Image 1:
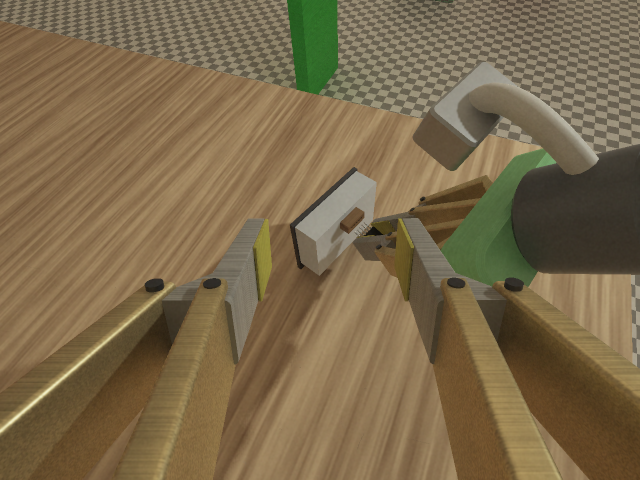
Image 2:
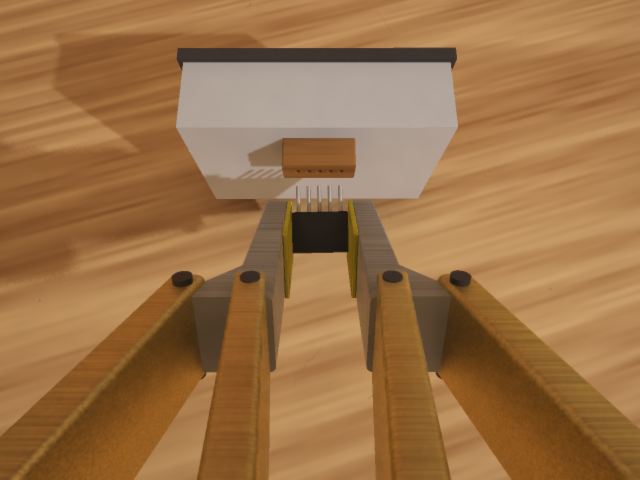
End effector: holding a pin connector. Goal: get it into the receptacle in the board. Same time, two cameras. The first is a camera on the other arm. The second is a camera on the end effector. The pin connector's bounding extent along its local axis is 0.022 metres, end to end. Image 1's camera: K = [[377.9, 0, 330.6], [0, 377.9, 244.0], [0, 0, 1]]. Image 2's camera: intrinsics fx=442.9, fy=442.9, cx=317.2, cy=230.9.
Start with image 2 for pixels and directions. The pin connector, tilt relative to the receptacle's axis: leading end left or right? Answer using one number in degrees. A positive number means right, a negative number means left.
-1
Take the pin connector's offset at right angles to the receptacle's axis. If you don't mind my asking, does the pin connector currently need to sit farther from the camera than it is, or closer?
closer
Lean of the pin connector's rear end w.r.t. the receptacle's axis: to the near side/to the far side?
far side
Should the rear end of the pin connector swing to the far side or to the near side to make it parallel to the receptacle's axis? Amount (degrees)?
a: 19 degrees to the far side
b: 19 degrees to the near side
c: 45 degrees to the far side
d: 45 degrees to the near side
b
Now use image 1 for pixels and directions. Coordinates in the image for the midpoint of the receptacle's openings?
(356, 222)
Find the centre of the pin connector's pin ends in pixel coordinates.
(359, 227)
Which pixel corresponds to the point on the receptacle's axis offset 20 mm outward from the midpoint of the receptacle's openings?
(374, 233)
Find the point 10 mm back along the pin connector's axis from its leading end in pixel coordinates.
(367, 234)
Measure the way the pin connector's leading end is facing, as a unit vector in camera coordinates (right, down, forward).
[-0.75, -0.66, 0.08]
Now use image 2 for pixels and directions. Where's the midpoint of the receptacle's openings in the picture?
(318, 171)
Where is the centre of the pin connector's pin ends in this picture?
(319, 185)
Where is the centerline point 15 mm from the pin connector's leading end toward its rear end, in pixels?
(320, 230)
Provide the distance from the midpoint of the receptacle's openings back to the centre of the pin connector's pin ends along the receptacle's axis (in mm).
3.4
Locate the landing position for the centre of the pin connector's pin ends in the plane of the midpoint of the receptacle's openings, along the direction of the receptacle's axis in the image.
(319, 176)
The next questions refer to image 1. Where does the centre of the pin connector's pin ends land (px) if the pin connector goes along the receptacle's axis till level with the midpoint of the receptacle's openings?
(356, 225)
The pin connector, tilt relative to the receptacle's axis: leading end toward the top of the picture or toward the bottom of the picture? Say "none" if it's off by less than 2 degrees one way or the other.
up
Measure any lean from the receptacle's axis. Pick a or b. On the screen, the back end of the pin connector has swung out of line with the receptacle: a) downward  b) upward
a
